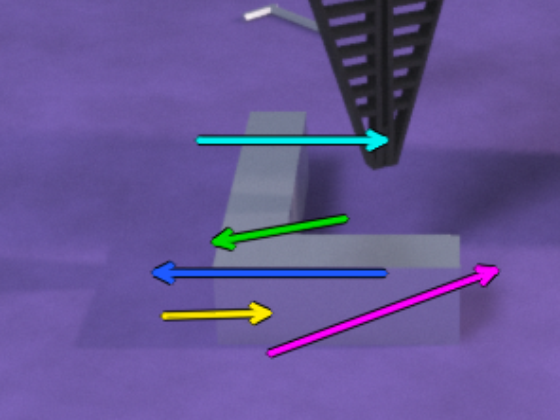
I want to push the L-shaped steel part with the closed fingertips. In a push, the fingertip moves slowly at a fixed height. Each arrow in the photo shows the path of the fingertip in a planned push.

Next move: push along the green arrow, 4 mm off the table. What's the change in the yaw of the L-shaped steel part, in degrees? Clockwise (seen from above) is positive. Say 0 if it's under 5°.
-34
